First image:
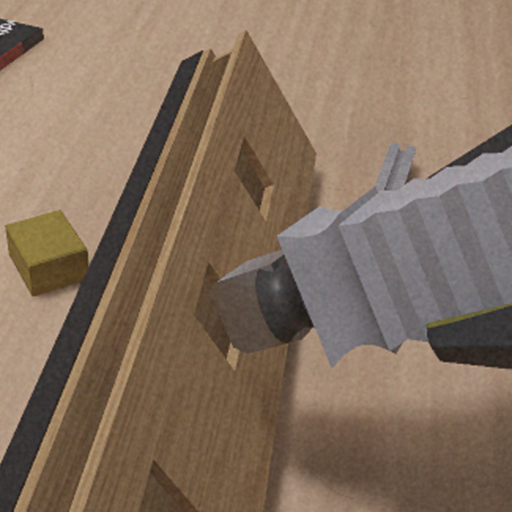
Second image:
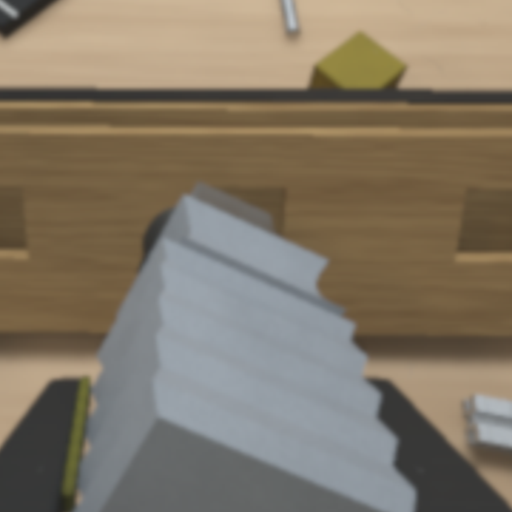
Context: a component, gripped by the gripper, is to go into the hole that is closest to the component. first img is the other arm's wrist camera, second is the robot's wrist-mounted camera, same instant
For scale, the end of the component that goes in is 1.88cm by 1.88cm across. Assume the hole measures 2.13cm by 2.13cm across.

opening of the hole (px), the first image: (221, 315)
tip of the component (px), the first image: (232, 310)
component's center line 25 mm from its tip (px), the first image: (326, 281)
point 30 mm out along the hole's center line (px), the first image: (328, 284)
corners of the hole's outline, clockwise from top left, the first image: (208, 261), (246, 315), (234, 371), (193, 315)
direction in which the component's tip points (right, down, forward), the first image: [-0.74, 0.29, 0.60]
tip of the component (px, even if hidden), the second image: (215, 220)
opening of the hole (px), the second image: (242, 224)
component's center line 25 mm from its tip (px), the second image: (220, 289)
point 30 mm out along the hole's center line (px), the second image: (256, 307)
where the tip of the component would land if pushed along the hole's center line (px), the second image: (213, 202)
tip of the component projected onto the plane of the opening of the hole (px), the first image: (204, 318)
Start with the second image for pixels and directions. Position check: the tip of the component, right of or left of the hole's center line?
left
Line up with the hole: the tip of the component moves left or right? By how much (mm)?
6.5 mm right
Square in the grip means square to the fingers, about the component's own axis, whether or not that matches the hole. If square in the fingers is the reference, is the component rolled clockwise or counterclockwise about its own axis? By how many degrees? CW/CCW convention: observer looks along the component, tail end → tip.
26° clockwise
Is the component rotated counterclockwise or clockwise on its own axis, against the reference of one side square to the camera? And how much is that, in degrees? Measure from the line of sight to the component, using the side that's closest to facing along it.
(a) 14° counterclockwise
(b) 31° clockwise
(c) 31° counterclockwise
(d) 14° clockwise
b
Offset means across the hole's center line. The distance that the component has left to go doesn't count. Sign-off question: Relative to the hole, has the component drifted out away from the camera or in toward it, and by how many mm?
In toward the camera, 7.3 mm
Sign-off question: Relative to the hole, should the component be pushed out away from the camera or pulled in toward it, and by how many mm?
Out away from the camera, 7.3 mm
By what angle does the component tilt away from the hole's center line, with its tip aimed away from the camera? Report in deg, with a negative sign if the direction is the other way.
2
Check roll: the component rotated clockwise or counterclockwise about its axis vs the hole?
clockwise
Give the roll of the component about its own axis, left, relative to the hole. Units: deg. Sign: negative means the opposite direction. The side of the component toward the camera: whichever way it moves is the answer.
-26
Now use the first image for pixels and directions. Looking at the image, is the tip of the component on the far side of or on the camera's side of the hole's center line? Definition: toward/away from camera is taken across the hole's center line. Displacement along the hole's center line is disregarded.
camera's side
